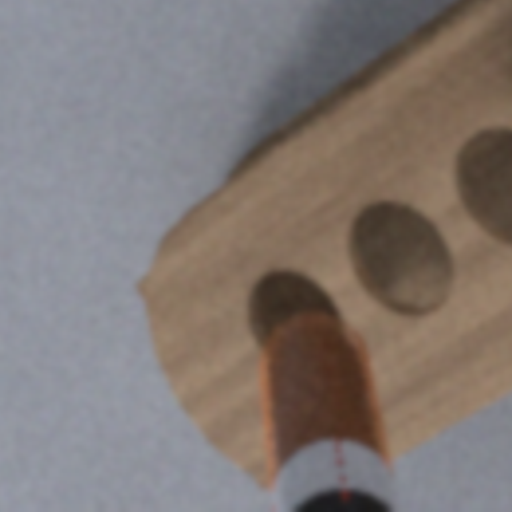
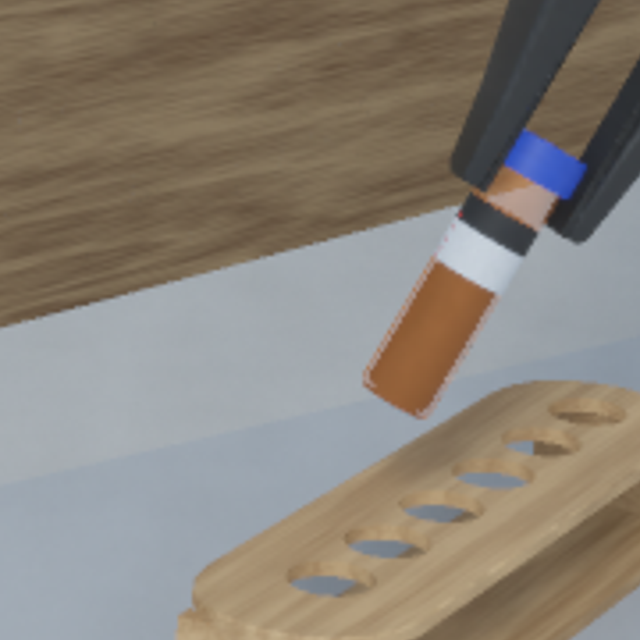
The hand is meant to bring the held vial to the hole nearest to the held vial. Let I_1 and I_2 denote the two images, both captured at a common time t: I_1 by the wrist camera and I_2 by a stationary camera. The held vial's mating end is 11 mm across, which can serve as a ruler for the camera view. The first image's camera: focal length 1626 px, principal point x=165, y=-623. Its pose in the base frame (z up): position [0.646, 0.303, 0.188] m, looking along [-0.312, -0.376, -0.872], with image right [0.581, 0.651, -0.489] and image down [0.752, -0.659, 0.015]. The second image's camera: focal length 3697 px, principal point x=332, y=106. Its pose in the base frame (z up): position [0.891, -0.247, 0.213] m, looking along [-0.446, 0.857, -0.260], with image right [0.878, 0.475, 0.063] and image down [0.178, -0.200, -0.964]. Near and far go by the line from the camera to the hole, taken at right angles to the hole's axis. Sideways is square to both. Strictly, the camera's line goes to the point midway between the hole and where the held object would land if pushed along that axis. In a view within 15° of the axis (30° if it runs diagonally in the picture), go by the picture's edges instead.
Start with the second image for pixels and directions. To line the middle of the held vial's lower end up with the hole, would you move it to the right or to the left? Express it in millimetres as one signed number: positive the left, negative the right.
-1
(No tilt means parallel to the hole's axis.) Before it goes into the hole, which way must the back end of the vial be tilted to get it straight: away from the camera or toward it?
The back end must be tilted 13° toward the camera.
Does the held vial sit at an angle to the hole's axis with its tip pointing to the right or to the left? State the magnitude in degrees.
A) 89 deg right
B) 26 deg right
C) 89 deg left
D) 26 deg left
D
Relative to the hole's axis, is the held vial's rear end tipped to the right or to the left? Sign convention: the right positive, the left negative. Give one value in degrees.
26
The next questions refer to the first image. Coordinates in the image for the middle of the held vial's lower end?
x=313, y=361
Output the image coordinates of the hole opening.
x=399, y=258
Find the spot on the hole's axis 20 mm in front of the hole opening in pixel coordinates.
x=326, y=356
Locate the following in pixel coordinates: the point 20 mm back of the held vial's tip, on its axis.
x=334, y=500
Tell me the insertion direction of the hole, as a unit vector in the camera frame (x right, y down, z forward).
[0.49, -0.01, 0.87]
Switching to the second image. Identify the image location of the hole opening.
x=388, y=541
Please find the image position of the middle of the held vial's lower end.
x=392, y=401
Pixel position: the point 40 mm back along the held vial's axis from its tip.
x=540, y=153
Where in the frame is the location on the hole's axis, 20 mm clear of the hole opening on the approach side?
x=397, y=407
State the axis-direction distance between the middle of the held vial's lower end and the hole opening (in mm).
21 mm
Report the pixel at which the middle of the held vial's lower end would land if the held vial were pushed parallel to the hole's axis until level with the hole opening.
x=382, y=542
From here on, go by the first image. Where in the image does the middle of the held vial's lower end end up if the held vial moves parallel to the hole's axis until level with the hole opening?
x=391, y=258
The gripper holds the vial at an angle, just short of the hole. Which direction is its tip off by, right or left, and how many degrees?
Left, 24 degrees
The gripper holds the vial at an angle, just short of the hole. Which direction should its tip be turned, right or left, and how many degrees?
Right, 24 degrees
